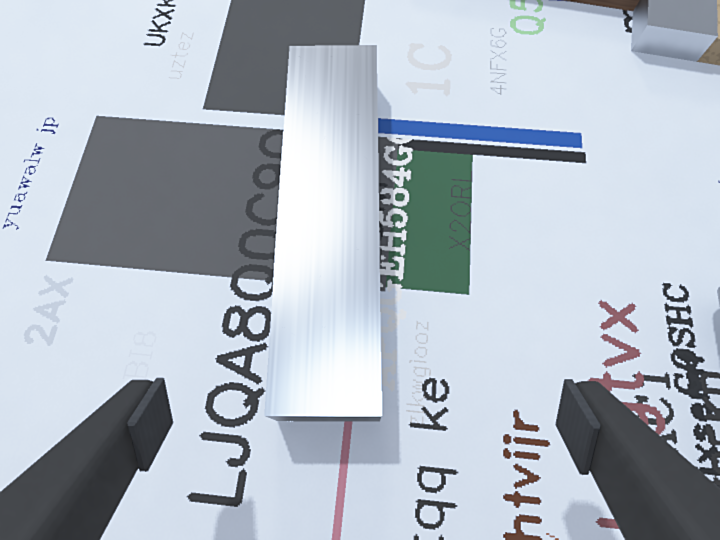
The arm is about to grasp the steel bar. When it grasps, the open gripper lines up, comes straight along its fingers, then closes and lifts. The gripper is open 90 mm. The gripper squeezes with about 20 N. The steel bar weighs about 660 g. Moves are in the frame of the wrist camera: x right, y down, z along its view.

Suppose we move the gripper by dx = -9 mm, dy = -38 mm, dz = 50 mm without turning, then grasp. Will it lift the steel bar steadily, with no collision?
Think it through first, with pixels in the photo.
Open fingertips: (200, 245) and (470, 245)
Their height above the table: 9 mm
Way in: clear.
The fingers overlap it by 23 mm from their tips.
Width at the pads: 31 mm
Once gripped, the pads press on it head-on.
Weight: about 660 g
Center of mass: (331, 218)
The pads can hold that.
Answer: Yes.
